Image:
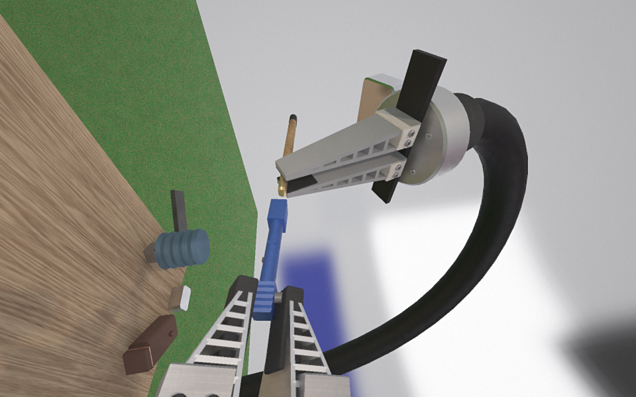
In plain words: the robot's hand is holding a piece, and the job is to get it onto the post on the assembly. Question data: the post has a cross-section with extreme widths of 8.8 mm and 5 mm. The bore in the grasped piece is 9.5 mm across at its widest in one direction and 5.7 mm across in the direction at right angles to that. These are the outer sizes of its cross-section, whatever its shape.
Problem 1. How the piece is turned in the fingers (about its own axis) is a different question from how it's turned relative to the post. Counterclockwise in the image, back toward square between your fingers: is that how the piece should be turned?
No
